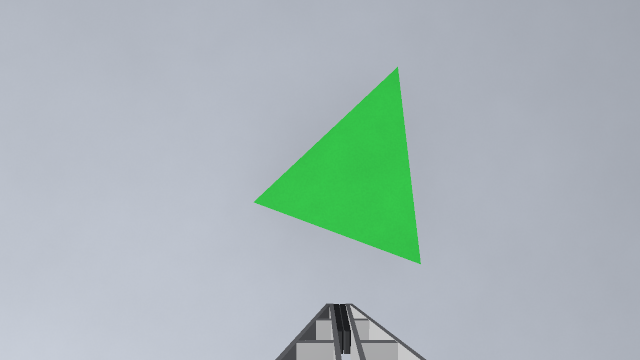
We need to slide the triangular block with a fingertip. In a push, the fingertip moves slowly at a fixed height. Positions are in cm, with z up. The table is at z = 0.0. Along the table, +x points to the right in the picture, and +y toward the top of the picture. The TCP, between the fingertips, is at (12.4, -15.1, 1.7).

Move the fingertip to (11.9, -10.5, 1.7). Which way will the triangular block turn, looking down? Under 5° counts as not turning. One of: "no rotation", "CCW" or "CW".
CW
